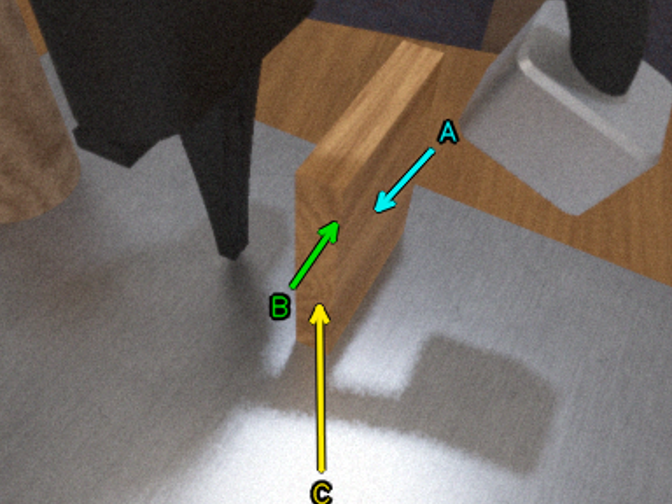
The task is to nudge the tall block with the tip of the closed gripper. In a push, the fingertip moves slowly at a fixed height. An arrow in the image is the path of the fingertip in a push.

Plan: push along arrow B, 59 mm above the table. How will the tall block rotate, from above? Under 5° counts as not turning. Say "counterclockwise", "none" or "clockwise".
none
